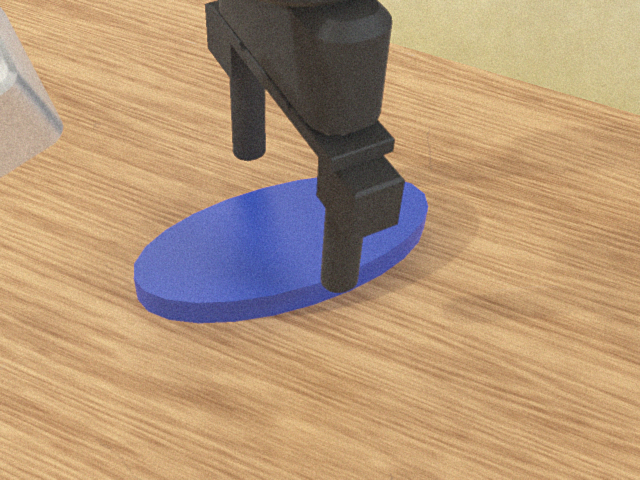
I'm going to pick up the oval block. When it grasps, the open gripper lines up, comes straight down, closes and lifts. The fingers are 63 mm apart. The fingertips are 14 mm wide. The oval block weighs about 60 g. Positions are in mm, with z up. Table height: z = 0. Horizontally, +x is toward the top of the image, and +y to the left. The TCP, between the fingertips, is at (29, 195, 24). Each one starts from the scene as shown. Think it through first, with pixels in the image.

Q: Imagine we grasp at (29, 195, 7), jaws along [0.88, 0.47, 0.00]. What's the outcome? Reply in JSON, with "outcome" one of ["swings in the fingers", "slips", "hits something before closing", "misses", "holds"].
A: Open fingertips: (256, 192) and (328, 299)
Their height above the table: 7 mm
Way in: clear.
The fingers overlap it by 5 mm from their tips.
Width at the pads: 54 mm
Once gripped, the pads press on it head-on.
Weight: about 60 g
Center of mass: (287, 244), 2 mm horizontally from the middle of where it's gripped
The pads can hold that.
Answer: {"outcome": "holds"}

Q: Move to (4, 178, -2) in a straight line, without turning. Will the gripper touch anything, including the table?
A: Path of the gripper's tip: (291, 213) to (331, 308)
Height above the table: 24 mm to -2 mm
After 18 mm, a finger hits the oval block at (277, 196).
Answer: Yes

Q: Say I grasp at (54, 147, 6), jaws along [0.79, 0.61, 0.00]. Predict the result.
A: Open fingertips: (358, 161) and (456, 249)
Their height above the table: 6 mm
Way in: clear.
The fingers overlap it by 7 mm from their tips.
They meet a corner or a slope.
That's too steep for friction to hold.
Answer: It slips out as the fingers close.

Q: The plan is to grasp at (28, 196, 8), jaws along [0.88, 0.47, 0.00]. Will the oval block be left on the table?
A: Open fingertips: (253, 194) and (325, 301)
Their height above the table: 8 mm
Way in: clear.
The fingers overlap it by 5 mm from their tips.
Width at the pads: 54 mm
Once gripped, the pads press on it head-on.
Weight: about 60 g
Center of mass: (287, 244), 1 mm horizontally from the middle of where it's gripped
The pads can hold that.
Answer: No.
